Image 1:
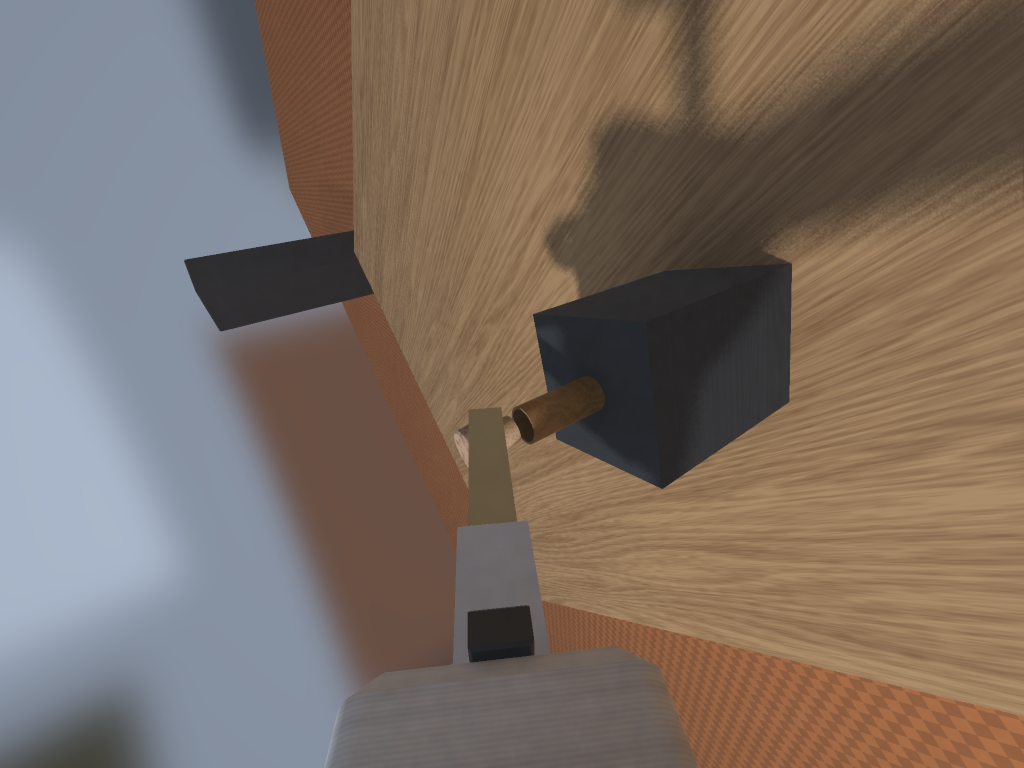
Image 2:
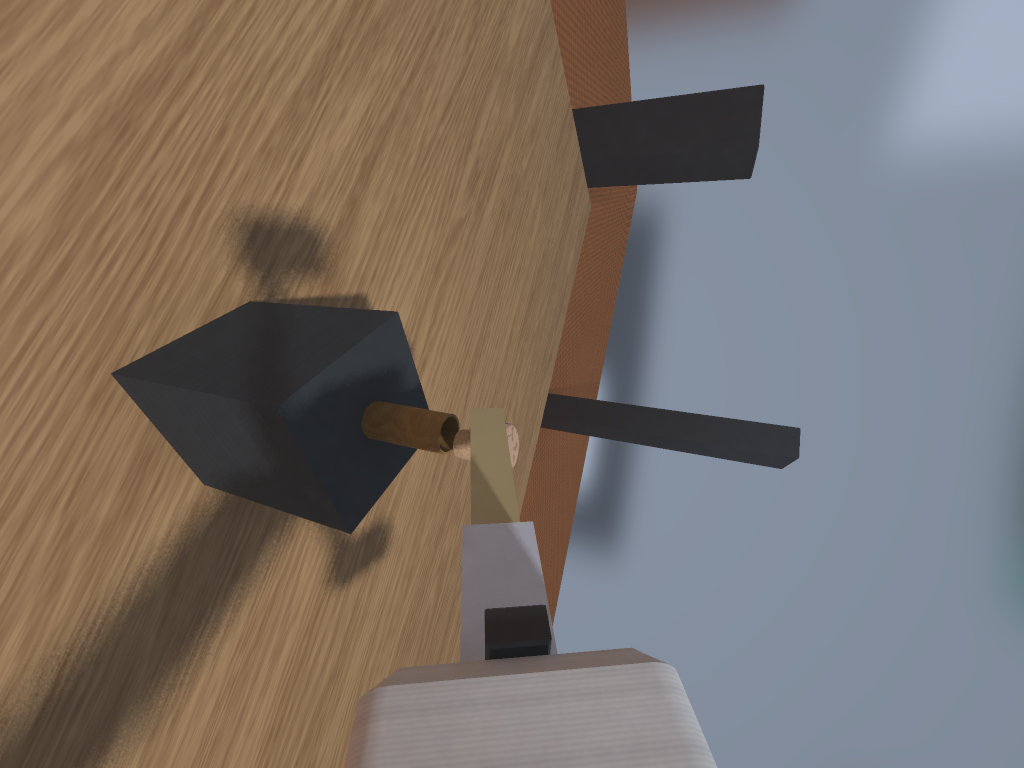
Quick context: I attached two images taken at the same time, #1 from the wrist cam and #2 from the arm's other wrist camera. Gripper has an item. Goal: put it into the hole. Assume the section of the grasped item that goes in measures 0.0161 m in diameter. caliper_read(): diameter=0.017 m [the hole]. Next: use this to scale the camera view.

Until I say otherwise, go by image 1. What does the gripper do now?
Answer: Swing the item's rear end 4° up in the image and 4° closer to the camera, pivoting on its tip. Move the item 1.0 mm down in the image and 3.2 mm farther from the camera. Then guide it straight in.
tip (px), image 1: (512, 428)
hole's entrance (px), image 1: (523, 425)
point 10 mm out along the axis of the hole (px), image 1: (505, 433)
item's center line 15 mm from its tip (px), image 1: (485, 443)
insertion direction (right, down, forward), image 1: [0.83, -0.34, 0.45]
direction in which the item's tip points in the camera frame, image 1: [0.82, -0.42, 0.39]
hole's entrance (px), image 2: (449, 434)
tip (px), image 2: (460, 443)
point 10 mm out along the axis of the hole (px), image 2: (467, 437)
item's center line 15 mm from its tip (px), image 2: (489, 446)
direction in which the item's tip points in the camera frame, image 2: [-0.92, -0.03, 0.40]
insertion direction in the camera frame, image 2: [-0.92, -0.12, 0.38]
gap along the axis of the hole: 6.9 mm
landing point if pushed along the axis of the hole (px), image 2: (447, 441)
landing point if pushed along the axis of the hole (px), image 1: (524, 422)
